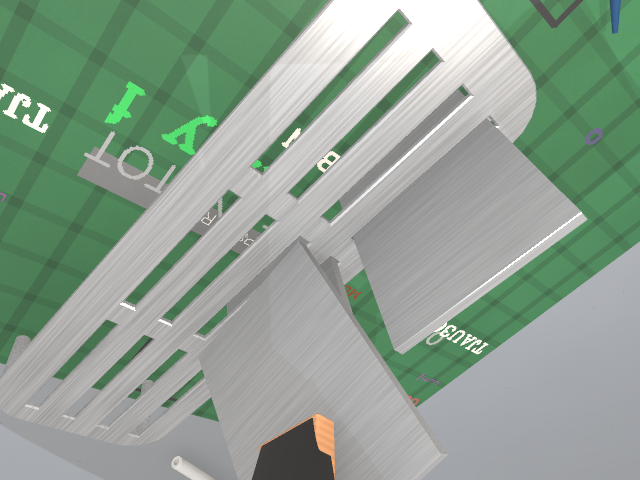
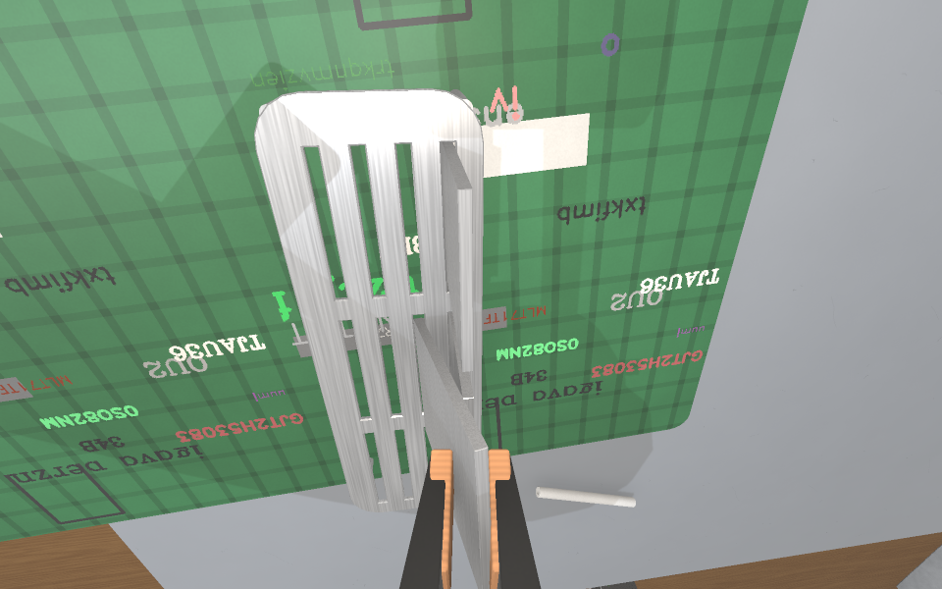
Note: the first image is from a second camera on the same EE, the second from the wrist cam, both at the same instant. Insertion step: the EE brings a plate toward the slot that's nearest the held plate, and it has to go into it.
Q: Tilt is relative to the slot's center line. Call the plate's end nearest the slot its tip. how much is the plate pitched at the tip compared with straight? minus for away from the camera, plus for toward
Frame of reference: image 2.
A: -10°

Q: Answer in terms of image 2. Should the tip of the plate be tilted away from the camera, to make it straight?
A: No

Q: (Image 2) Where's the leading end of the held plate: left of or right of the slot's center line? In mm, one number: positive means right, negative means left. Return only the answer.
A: 0
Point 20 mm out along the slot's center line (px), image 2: (425,405)
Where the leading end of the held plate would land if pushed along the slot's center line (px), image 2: (423,368)
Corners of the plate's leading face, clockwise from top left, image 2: (413,318), (421,317), (432,427), (425,429)
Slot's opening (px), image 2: (423,368)
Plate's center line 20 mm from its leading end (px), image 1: (272,349)
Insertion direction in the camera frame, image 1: [-0.17, -0.62, 0.76]
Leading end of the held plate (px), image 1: (250,302)
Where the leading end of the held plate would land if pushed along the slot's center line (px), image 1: (249,291)
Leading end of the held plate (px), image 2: (423,376)
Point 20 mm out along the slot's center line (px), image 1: (253,340)
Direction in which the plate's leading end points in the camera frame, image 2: [-0.31, -0.35, 0.89]

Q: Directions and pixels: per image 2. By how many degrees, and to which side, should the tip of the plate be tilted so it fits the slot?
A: 10° to the right

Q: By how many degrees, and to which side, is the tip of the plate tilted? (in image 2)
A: 10° to the left
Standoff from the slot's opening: 5 mm
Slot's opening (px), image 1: (249,291)
